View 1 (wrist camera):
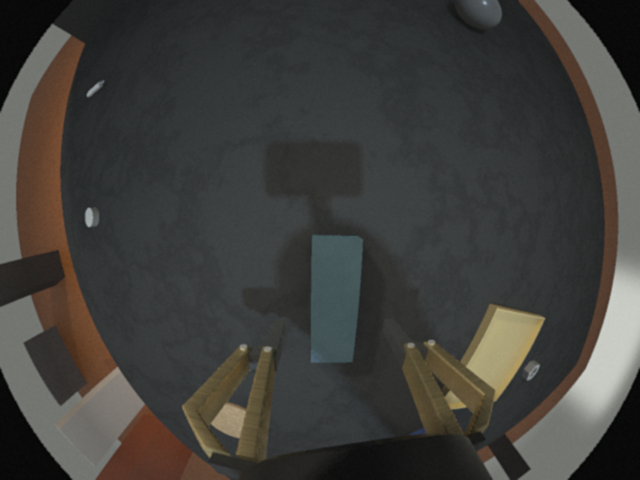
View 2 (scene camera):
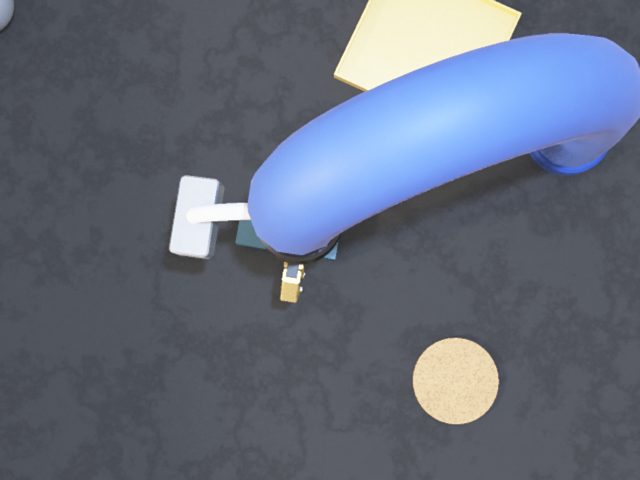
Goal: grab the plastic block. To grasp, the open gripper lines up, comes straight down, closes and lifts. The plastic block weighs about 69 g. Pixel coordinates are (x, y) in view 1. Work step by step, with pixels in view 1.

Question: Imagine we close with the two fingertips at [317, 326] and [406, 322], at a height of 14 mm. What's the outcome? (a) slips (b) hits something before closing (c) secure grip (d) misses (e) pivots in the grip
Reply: Way in: a finger hits the plastic block at [310, 336].
Answer: b
